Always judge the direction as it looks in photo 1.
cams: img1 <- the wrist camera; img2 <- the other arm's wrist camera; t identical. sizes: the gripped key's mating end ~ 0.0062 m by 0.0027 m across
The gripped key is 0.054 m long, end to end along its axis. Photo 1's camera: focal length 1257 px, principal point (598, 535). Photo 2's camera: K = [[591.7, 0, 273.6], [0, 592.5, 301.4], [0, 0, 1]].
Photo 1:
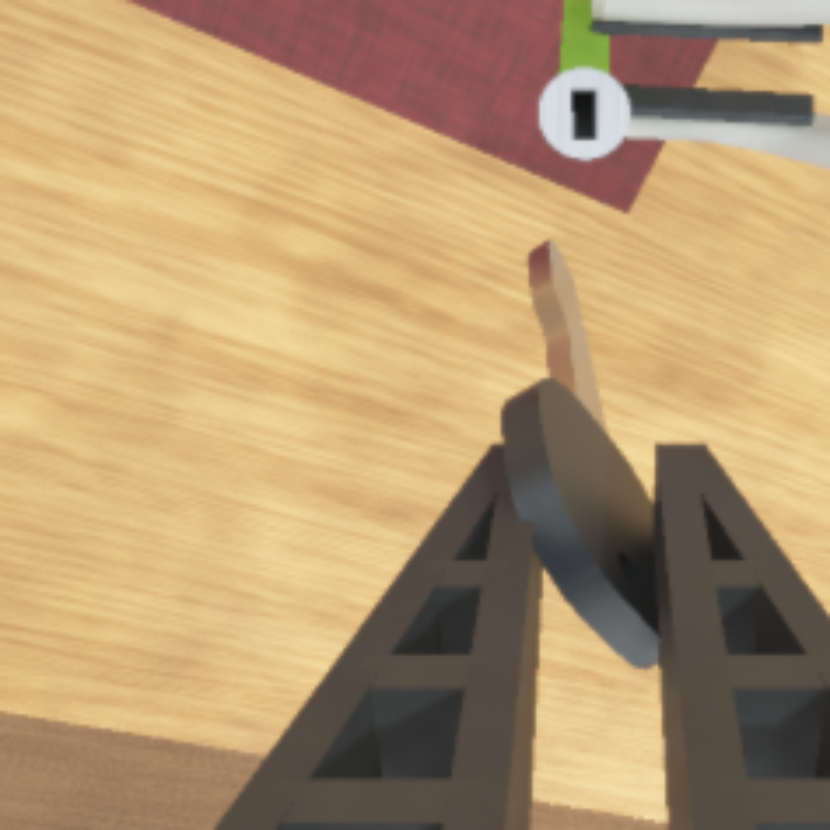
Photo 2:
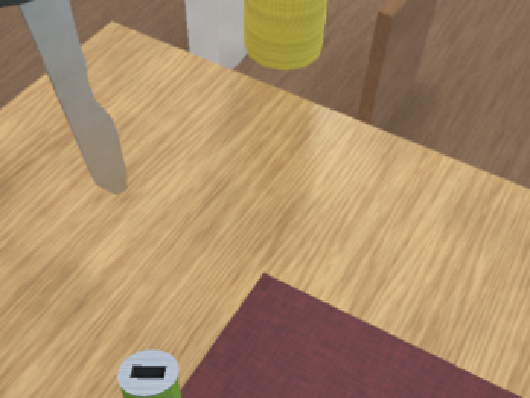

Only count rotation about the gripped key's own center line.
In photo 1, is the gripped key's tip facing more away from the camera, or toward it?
Away
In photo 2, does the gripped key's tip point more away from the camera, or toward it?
Away
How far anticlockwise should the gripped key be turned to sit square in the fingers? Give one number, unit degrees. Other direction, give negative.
-31
